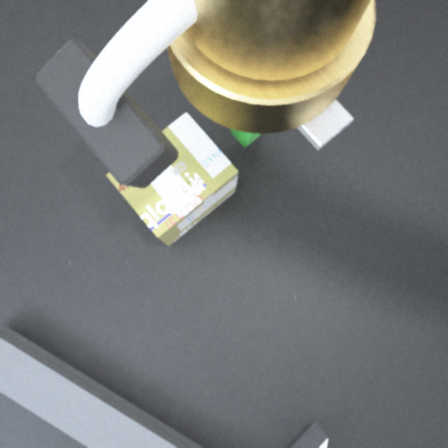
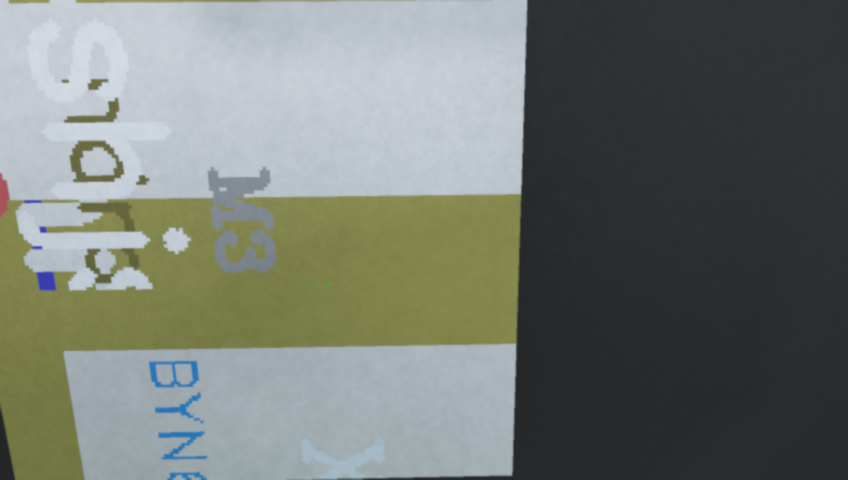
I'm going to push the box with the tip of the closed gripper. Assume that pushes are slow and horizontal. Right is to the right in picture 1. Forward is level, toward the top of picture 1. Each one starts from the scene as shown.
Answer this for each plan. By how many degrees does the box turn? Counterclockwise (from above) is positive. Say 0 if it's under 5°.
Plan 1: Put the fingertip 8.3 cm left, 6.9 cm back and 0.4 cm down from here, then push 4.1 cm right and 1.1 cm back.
26
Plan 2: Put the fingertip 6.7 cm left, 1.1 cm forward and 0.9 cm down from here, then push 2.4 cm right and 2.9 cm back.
-14
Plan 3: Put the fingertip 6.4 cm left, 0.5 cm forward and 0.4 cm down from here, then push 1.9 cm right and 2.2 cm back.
-10
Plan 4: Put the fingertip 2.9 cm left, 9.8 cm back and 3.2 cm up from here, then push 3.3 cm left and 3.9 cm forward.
-29
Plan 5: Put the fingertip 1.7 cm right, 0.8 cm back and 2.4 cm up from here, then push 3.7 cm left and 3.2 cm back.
-8
